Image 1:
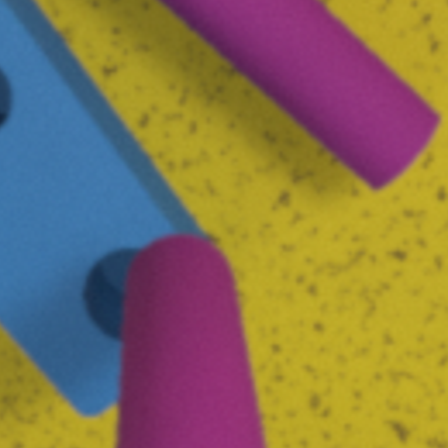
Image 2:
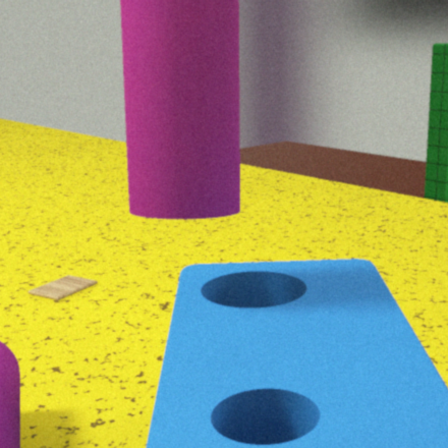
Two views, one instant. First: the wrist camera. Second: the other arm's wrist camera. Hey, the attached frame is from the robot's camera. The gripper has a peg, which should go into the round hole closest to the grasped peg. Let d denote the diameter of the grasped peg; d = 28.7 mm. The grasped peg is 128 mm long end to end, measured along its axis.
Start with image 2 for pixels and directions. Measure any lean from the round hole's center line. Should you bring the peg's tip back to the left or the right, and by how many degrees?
The right, 2°
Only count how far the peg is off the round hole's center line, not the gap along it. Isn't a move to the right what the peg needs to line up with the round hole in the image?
Yes
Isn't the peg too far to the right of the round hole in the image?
No
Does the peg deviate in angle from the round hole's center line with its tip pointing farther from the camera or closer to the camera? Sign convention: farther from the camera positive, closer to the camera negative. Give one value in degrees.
-6
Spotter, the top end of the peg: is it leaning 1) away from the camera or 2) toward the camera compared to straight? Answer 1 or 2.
1
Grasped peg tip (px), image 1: [180, 286]
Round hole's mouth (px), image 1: [133, 296]
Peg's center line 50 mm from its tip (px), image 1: [186, 376]
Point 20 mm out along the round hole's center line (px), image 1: [128, 319]
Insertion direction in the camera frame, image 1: [0.00, -0.46, 0.89]
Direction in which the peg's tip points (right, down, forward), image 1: [-0.04, -0.55, 0.84]
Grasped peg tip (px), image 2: [185, 211]
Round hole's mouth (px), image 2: [254, 288]
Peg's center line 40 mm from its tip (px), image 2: [181, 51]
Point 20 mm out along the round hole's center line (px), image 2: [252, 217]
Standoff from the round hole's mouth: 22.1 mm
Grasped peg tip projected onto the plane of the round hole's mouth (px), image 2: [190, 290]
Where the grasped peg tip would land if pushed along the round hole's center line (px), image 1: [182, 263]
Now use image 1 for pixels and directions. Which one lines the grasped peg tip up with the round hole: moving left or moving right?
Left
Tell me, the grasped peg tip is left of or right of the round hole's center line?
Right
